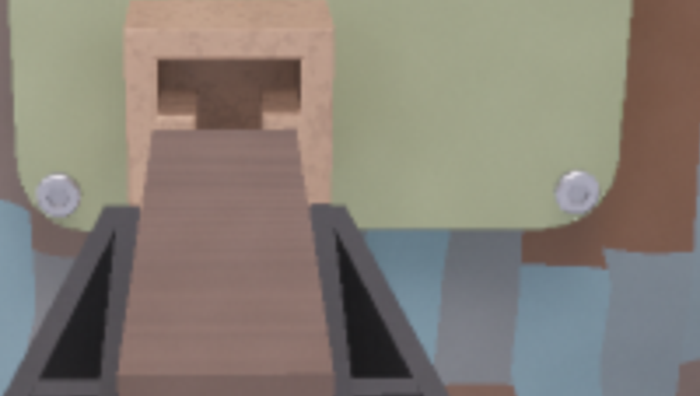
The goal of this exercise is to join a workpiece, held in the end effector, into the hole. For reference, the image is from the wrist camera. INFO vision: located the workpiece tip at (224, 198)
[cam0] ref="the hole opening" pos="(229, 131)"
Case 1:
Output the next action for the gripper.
It's lined up and straight, so push it straight in.
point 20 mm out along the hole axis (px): (231, 179)
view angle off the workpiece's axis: 17.5°
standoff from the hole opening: 26.9 mm
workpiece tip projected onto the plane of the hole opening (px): (223, 131)
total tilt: 0.2°
